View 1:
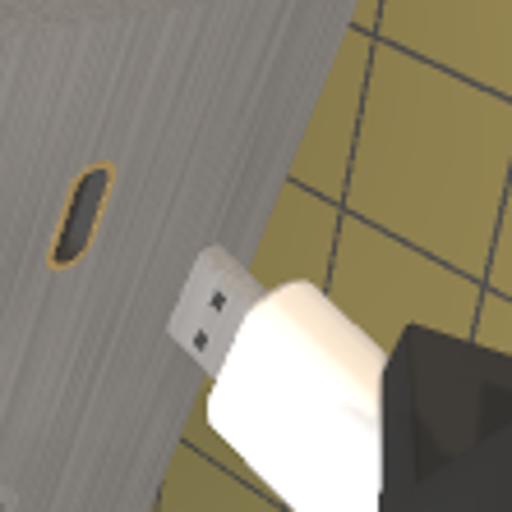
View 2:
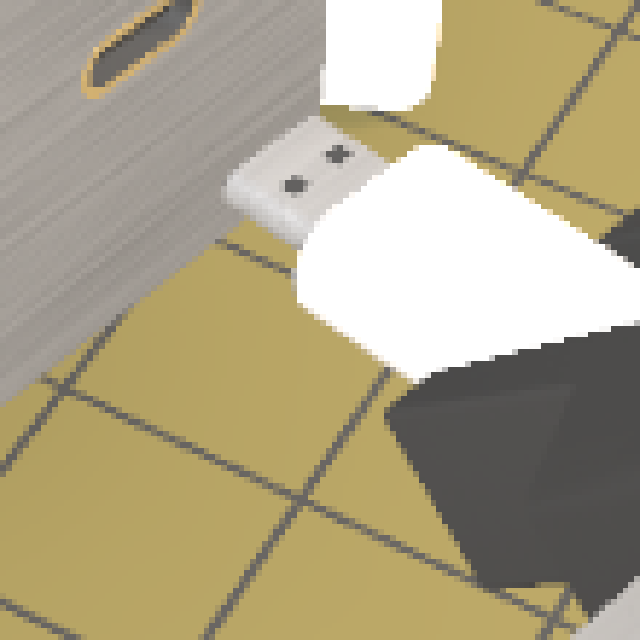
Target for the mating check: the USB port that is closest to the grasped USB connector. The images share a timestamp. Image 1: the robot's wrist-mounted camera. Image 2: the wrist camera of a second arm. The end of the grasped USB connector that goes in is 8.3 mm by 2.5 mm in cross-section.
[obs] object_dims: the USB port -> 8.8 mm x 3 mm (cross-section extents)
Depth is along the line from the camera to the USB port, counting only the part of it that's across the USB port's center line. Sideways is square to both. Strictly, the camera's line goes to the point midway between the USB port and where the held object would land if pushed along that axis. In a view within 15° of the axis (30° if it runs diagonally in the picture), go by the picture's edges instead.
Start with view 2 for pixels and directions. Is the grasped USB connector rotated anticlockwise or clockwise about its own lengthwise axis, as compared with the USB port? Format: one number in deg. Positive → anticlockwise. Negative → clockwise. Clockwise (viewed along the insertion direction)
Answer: -2.2
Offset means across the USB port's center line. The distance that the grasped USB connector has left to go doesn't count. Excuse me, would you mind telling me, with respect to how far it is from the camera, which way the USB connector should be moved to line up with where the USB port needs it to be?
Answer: Nearer the camera
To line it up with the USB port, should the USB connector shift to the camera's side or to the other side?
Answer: the camera's side
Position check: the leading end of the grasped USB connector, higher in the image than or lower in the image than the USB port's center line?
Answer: Lower
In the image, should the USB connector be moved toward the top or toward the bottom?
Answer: Top
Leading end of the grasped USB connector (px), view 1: [192, 287]
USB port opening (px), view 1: [80, 216]
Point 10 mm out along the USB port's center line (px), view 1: [169, 303]
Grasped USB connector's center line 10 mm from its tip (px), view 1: [284, 378]
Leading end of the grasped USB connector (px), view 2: [268, 156]
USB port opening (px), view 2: [141, 40]
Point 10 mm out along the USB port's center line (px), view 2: [276, 129]
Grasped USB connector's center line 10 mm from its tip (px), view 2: [410, 249]
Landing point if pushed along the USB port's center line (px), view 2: [141, 72]
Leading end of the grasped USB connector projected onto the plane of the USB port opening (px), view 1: [109, 207]
